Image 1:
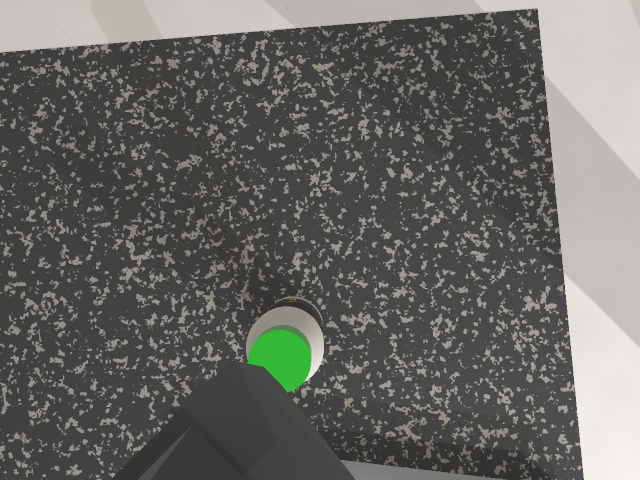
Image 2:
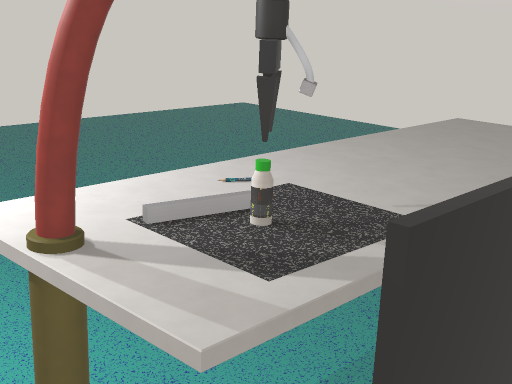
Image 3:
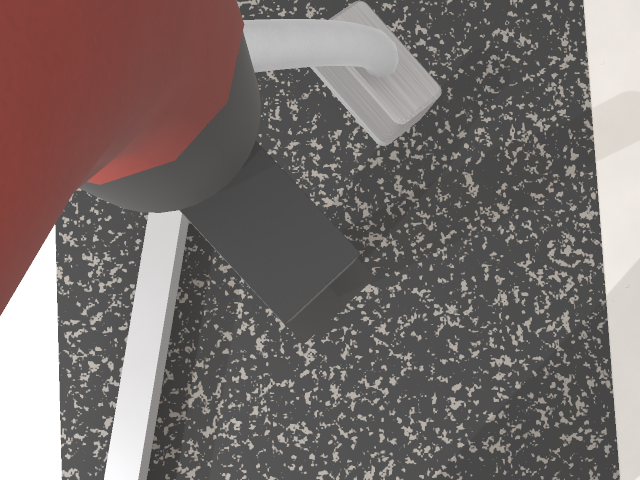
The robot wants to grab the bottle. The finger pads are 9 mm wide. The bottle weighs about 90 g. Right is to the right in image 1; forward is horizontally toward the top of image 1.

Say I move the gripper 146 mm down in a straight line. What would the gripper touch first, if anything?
The bottle
